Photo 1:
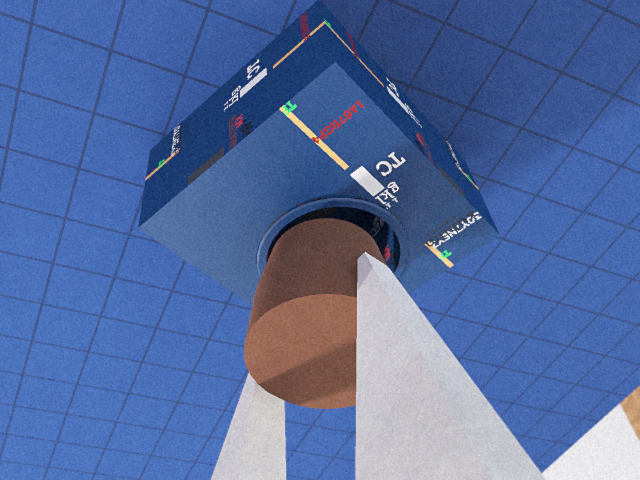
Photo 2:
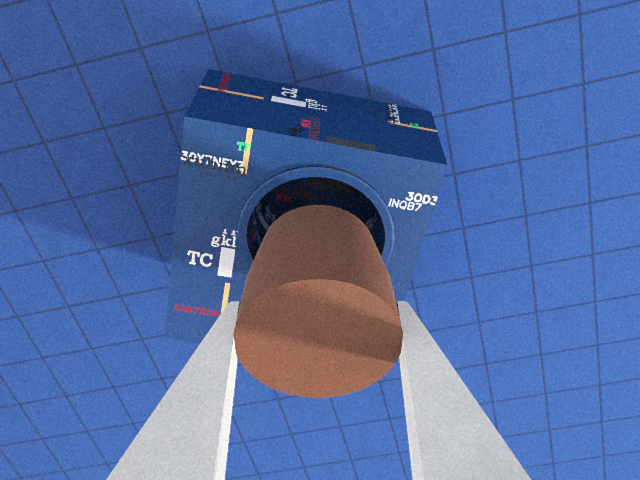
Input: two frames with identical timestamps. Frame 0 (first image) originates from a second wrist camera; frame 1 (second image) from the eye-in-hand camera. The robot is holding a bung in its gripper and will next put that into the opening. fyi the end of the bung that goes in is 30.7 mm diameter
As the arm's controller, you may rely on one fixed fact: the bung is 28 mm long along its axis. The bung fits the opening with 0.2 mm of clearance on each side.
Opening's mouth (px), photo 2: [315, 238]
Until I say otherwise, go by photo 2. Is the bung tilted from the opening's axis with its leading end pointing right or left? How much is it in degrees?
Left, 1.8°
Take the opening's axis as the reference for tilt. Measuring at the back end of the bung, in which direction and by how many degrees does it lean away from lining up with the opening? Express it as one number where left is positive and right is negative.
-1.8°
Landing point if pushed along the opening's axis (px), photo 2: [318, 246]
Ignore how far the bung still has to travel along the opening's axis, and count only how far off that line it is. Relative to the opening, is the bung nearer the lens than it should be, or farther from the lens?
Farther
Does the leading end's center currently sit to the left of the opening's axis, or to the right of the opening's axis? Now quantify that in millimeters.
Right, 1 mm
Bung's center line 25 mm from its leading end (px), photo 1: [326, 343]
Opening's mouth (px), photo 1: [333, 260]
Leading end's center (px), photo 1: [325, 262]
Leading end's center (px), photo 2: [318, 250]
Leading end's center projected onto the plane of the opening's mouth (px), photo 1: [325, 258]
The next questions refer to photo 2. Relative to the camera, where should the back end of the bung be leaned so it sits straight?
Toward the camera
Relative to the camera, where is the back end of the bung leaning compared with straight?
Away from the camera
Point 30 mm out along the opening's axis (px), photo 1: [351, 362]
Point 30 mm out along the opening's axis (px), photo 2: [311, 323]
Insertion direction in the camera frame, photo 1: [-0.10, -0.65, 0.76]
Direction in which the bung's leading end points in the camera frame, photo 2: [0.00, -0.62, 0.79]
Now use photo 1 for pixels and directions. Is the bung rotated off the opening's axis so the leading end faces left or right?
Right
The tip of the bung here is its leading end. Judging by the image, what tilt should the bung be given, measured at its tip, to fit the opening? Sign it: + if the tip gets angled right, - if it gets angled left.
-5.3°
